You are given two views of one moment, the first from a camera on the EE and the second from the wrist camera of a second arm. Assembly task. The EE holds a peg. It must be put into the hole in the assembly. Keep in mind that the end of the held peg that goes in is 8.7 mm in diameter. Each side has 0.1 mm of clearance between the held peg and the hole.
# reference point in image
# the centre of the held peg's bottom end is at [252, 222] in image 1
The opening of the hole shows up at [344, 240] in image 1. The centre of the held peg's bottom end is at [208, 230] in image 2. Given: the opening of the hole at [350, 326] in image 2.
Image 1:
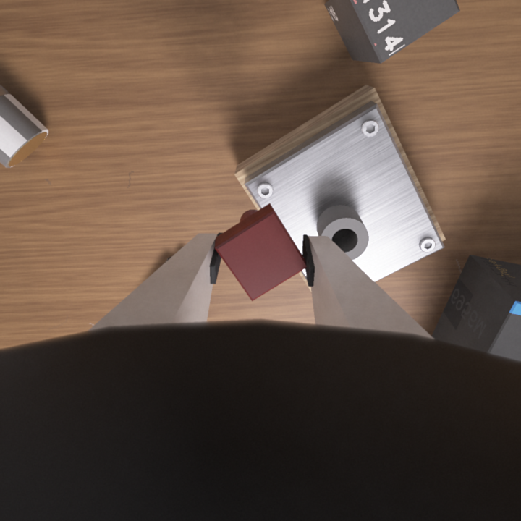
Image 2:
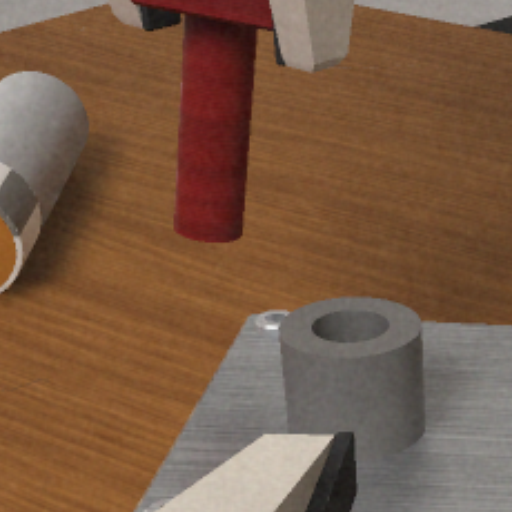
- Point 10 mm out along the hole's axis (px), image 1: [349, 253]
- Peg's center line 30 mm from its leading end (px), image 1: [259, 247]
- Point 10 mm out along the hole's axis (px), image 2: [344, 245]
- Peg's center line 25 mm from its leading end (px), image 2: [220, 33]
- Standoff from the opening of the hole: 1.8 mm
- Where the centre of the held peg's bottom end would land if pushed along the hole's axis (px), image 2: [209, 244]
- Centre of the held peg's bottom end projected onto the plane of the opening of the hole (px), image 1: [253, 220]
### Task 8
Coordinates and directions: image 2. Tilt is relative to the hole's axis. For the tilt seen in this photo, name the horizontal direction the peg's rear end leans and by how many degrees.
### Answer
Right, 10°
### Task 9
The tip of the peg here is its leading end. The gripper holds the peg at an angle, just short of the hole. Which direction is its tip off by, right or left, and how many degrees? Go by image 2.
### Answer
Left, 10 degrees
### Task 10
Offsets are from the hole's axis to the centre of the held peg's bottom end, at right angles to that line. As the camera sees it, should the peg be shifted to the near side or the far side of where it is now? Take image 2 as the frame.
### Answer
the near side
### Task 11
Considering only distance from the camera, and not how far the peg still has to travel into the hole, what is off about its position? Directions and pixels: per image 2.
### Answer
It is too far from the camera
